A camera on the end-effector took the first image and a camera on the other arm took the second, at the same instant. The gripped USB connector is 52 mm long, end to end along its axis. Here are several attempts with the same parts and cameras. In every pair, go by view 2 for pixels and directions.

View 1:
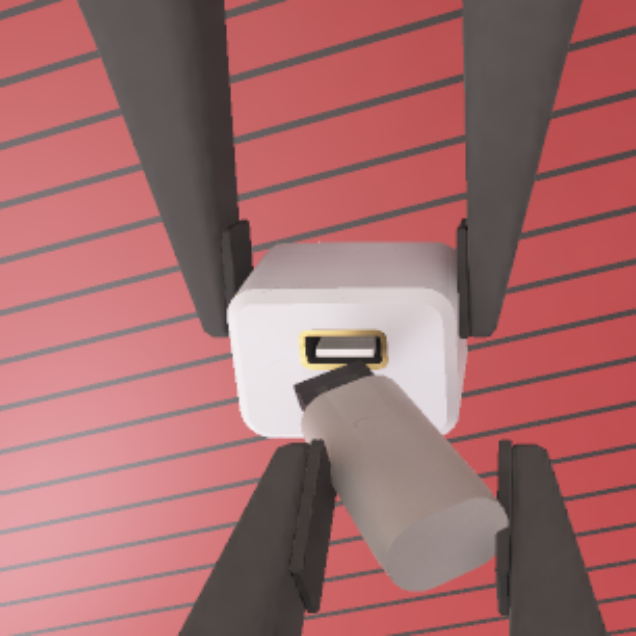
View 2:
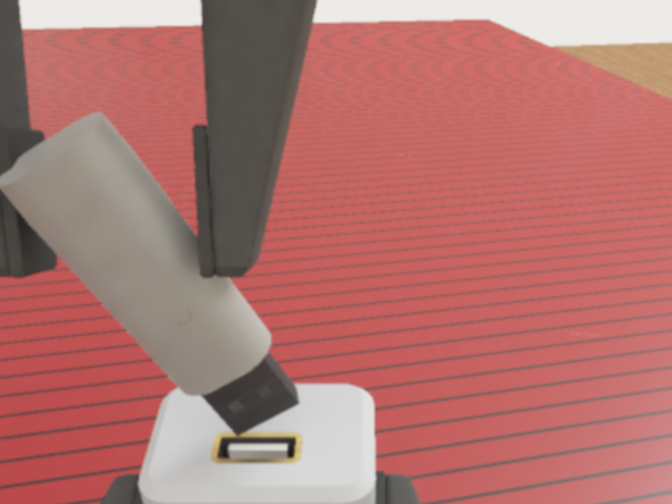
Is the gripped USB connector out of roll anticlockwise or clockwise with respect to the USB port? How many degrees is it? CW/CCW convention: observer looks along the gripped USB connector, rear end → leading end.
11° anticlockwise
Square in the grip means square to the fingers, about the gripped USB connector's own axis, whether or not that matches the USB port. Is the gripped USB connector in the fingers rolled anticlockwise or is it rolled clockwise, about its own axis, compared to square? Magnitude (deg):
11° anticlockwise
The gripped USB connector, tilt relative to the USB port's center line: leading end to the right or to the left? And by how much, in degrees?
26° right
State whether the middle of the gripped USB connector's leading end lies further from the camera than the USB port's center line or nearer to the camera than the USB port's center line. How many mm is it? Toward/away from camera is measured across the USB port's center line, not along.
4 mm further
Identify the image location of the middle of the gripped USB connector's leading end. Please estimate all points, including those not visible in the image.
(267, 412)
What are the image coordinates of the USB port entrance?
(257, 447)
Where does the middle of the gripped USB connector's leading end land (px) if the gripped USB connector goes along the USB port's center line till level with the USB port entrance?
(269, 430)
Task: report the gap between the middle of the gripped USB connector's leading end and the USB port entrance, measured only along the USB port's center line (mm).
4

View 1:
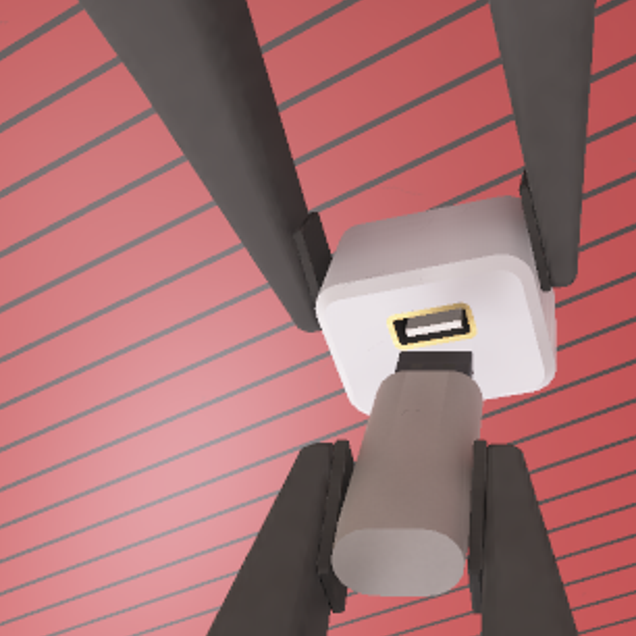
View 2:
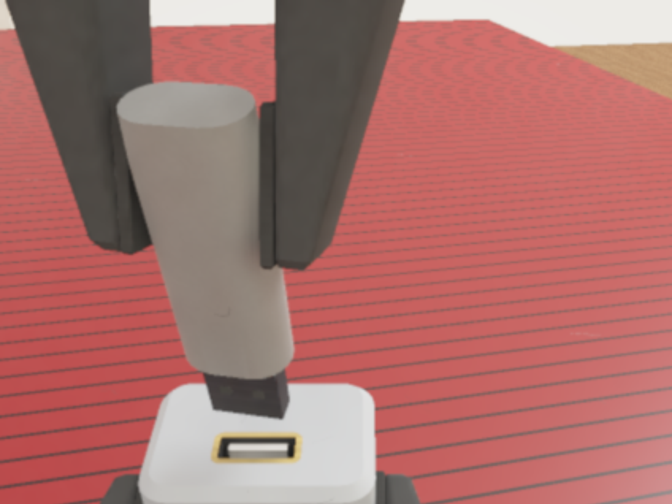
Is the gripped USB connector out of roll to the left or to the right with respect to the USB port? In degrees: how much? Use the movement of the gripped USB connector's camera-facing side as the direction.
12° left
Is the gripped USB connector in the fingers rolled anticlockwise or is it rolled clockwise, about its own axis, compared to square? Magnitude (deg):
0°
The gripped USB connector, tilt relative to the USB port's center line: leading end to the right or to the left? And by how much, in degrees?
4° right
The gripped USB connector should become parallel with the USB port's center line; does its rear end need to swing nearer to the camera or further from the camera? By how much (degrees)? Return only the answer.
6° further
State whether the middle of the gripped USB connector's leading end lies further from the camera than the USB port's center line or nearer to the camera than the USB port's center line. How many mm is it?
3 mm further
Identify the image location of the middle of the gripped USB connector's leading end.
(251, 405)
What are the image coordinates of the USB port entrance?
(257, 447)
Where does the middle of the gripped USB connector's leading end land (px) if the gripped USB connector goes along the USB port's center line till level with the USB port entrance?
(255, 434)
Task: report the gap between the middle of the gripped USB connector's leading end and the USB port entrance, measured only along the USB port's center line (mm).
6

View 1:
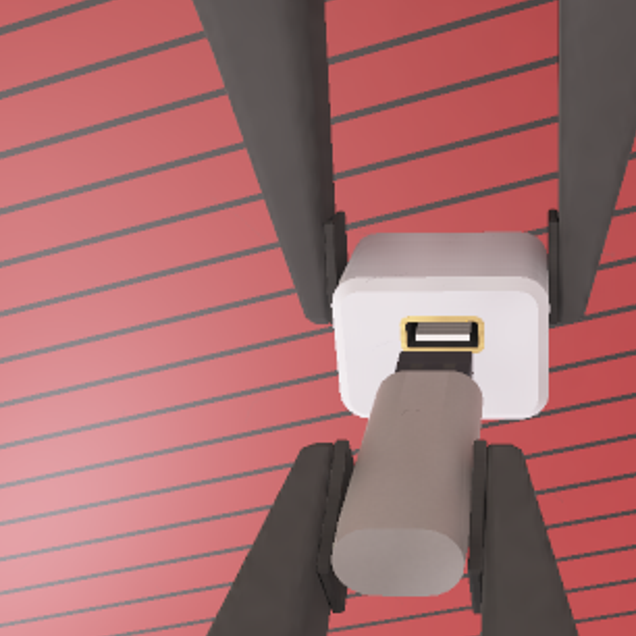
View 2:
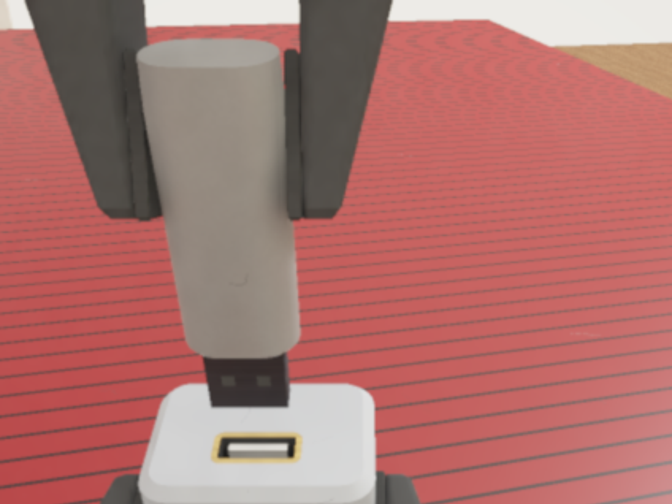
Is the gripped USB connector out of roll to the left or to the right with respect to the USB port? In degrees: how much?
0°
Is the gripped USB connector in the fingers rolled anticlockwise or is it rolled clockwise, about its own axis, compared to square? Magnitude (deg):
0°
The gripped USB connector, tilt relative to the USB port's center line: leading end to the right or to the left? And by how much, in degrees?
0°
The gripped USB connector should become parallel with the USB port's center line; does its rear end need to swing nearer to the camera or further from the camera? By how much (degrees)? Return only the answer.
0°
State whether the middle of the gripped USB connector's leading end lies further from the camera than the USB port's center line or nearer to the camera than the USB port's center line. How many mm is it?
0 mm
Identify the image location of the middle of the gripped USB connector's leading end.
(251, 399)
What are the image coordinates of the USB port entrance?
(257, 447)
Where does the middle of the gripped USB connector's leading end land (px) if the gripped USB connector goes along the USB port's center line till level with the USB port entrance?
(257, 447)
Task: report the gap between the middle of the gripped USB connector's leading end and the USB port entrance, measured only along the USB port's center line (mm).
11

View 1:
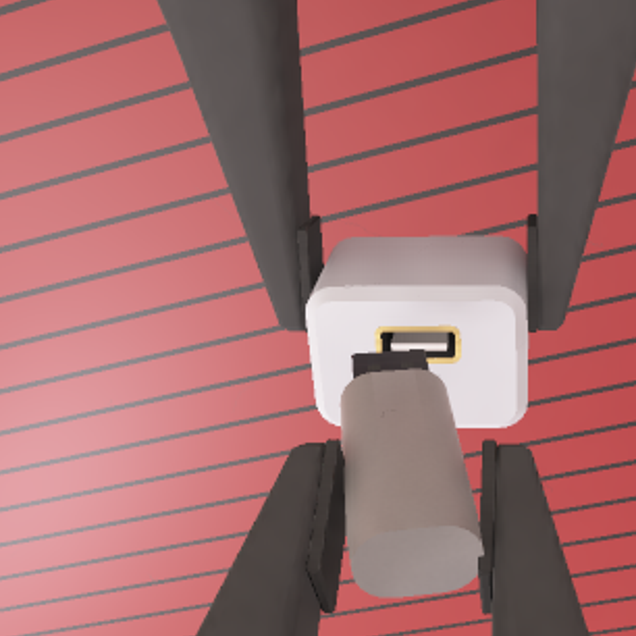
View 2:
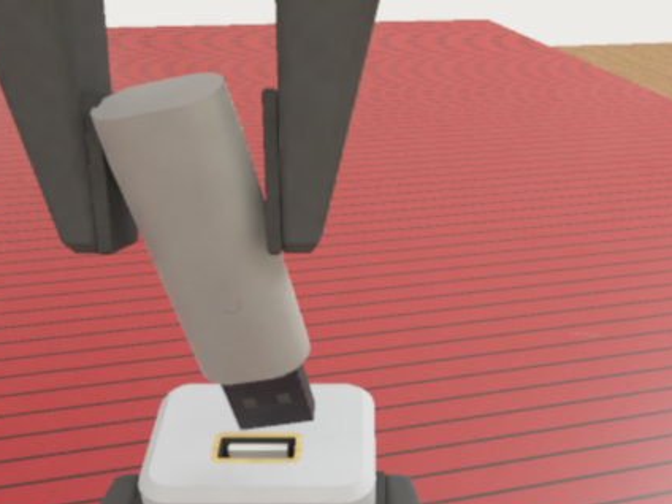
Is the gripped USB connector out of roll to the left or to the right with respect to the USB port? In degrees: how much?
1° left
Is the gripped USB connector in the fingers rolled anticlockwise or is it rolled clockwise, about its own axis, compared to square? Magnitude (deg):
1° clockwise
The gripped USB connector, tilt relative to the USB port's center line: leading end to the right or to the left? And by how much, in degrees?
11° right
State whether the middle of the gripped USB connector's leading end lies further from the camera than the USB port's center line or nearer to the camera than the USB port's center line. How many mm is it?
1 mm nearer
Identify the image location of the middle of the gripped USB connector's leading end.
(278, 417)
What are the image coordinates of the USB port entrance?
(257, 447)
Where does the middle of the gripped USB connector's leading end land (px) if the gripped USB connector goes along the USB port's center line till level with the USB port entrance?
(281, 450)
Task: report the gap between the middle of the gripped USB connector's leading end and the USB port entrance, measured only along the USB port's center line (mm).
7

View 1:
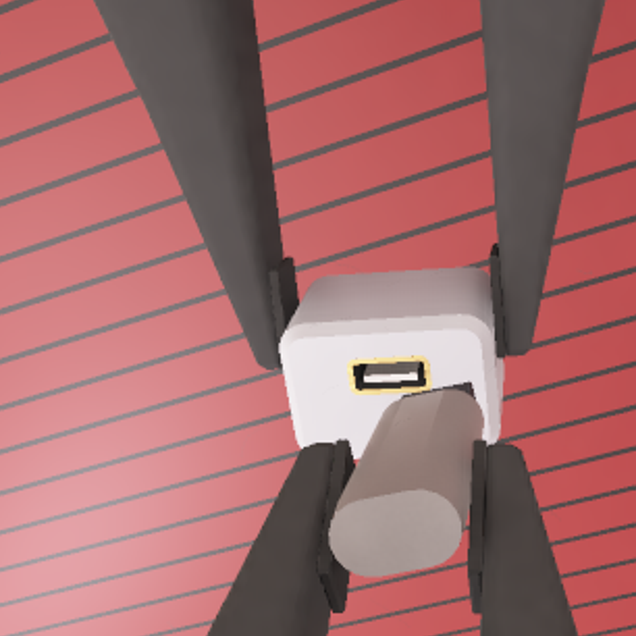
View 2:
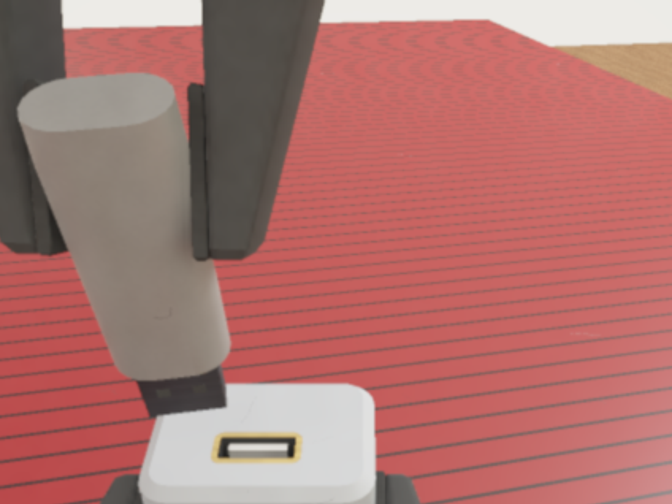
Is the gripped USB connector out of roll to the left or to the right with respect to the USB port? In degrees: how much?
8° right
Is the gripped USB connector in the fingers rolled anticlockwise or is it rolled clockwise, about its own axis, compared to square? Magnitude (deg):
12° anticlockwise
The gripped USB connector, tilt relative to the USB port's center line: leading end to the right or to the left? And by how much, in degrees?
3° right
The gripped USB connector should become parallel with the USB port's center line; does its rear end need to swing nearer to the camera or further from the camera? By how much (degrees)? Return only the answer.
11° further
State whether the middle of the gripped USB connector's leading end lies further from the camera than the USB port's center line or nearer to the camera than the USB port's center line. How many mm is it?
2 mm further
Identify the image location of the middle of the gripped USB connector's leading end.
(188, 401)
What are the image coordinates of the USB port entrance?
(257, 447)
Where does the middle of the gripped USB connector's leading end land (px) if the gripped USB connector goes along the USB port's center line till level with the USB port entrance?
(197, 447)
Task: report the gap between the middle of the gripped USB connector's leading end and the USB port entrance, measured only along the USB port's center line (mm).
10

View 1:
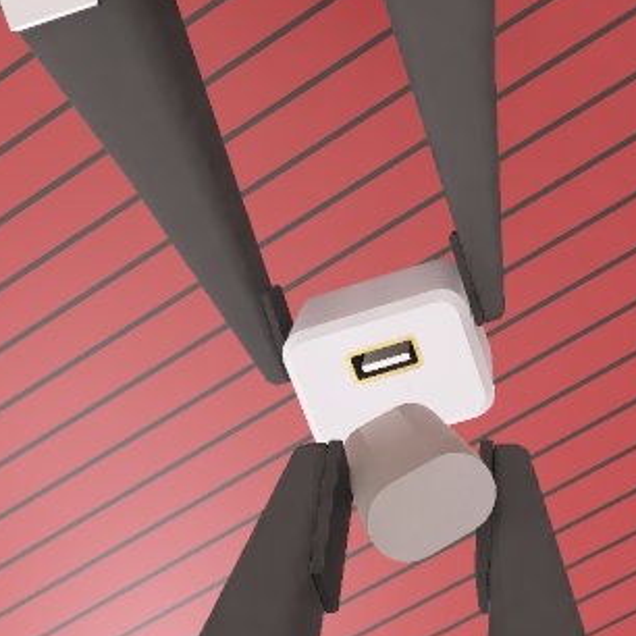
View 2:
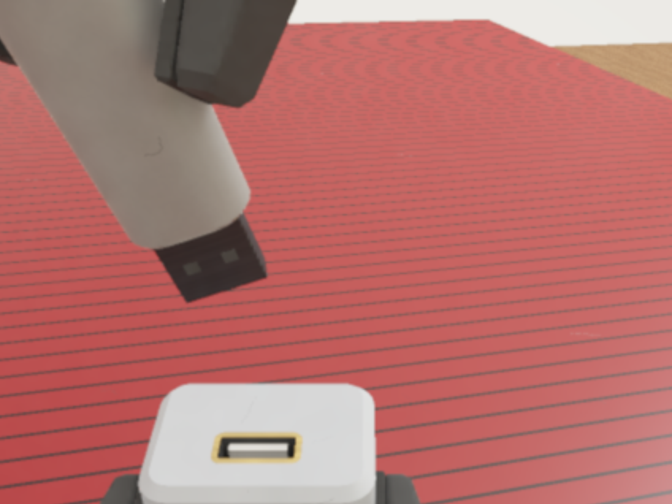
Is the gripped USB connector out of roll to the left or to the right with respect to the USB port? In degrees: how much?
9° right
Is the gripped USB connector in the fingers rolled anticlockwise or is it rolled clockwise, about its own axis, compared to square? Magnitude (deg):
27° anticlockwise
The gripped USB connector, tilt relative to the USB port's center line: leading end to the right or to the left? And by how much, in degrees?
16° right
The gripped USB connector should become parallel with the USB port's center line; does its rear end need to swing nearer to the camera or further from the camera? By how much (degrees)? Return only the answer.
8° further
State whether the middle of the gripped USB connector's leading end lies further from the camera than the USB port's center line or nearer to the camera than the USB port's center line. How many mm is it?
2 mm further
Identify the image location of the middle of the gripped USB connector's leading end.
(226, 281)
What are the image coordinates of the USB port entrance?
(257, 447)
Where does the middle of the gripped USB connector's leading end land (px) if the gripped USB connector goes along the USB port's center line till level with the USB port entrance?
(247, 442)
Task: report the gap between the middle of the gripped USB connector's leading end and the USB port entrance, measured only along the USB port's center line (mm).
31
